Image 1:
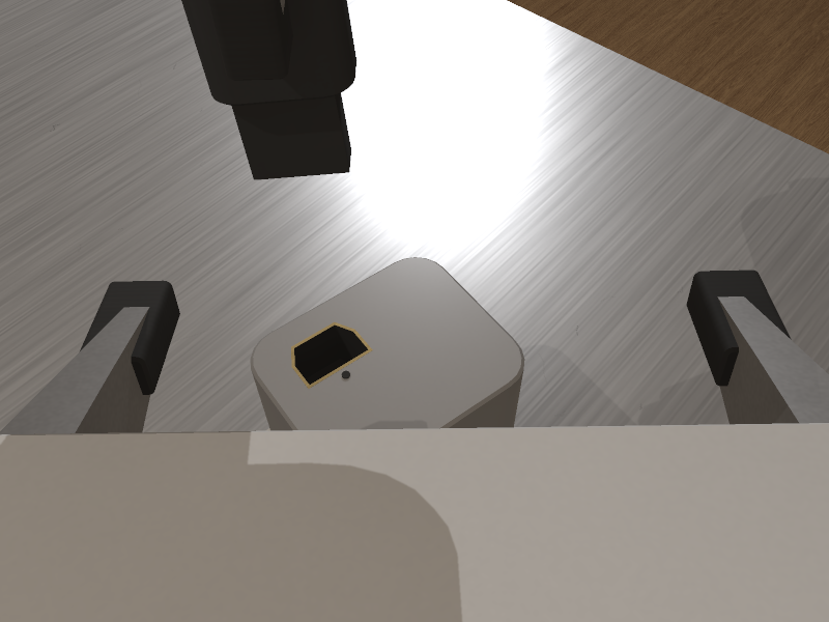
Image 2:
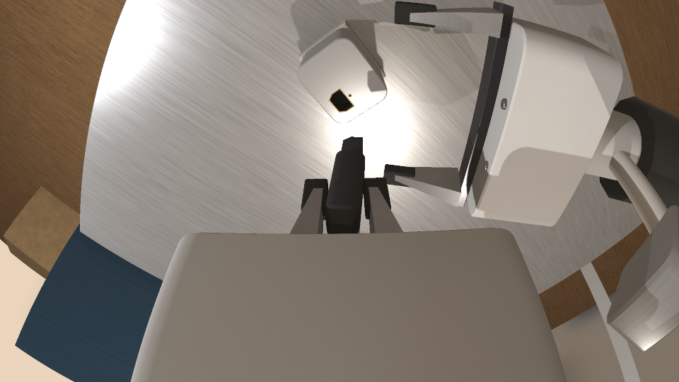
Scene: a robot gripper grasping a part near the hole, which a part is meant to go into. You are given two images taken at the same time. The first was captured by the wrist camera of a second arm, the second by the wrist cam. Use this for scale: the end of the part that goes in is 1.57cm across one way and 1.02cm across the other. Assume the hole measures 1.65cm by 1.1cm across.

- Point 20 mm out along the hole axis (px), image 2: (340, 113)
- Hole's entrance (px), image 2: (340, 101)
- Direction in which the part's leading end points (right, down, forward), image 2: [0.12, -0.71, 0.69]
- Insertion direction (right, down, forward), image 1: [0.01, 0.60, 0.80]
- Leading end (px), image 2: (353, 148)
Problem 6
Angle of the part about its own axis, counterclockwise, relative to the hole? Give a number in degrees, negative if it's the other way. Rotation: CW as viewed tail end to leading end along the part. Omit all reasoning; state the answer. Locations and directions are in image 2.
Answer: -36
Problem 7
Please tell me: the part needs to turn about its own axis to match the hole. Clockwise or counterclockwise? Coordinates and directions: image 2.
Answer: Counterclockwise
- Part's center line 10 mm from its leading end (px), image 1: (292, 106)
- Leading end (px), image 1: (304, 158)
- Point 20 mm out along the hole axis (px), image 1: (317, 300)
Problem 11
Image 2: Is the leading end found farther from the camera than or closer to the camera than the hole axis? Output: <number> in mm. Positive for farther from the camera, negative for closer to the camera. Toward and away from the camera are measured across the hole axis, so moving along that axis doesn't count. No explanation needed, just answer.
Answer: -3.4
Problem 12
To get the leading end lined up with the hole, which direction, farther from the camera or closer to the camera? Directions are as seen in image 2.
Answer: Farther
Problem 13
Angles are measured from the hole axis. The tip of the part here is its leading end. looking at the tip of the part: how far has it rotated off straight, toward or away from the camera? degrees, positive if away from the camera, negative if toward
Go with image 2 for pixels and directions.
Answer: -5°
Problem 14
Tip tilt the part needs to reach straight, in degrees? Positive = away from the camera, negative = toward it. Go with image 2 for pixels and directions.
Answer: +5°
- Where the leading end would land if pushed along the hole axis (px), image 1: (339, 377)
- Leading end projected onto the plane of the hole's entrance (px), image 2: (350, 97)
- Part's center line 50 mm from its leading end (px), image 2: (342, 225)
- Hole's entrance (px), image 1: (326, 351)
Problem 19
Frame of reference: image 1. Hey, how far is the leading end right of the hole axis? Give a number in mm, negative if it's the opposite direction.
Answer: 2.0
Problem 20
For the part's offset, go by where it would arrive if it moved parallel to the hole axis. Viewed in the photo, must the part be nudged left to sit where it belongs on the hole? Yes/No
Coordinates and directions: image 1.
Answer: Yes
